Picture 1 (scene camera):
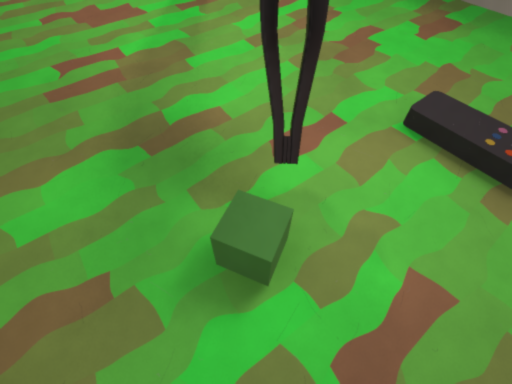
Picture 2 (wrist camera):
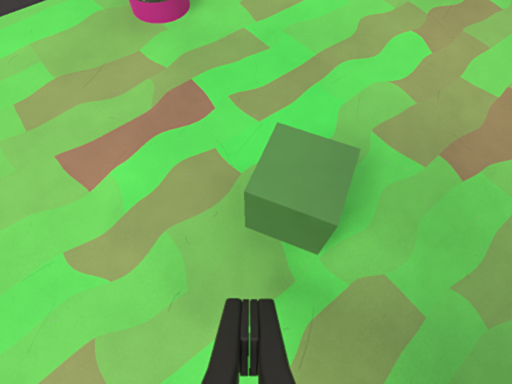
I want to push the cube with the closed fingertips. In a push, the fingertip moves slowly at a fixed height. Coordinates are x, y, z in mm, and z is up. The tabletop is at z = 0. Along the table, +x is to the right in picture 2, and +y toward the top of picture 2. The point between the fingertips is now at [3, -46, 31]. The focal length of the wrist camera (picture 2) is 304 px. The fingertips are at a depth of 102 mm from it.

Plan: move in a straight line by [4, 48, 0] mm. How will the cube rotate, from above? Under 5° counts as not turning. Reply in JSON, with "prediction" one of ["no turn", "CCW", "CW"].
{"prediction": "CW"}

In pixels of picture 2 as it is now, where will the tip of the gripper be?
[261, 189]

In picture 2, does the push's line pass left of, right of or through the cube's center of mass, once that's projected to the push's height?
Left of it
